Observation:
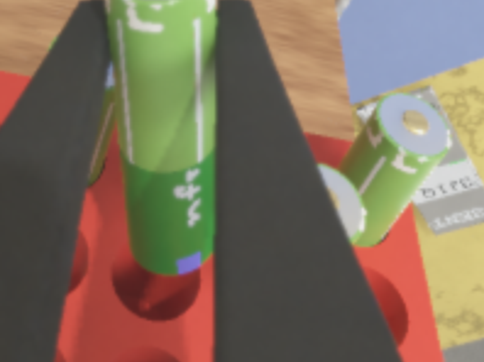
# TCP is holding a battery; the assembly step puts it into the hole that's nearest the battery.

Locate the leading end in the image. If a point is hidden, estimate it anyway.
(173, 236)

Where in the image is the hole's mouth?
(156, 274)

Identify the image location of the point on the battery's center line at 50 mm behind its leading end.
(163, 42)

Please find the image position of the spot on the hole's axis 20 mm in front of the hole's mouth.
(180, 223)

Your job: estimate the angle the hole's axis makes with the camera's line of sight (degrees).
30°

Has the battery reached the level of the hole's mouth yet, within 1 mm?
no

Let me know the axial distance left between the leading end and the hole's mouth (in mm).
13.7 mm

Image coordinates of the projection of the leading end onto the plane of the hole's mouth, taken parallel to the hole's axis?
(157, 270)

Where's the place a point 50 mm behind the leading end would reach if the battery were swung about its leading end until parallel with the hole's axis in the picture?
(246, 78)

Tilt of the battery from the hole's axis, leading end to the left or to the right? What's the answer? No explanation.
right

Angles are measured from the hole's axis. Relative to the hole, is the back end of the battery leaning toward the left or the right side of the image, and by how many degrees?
Toward the left side, 18 degrees

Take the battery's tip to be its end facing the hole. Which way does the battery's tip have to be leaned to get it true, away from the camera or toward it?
Away
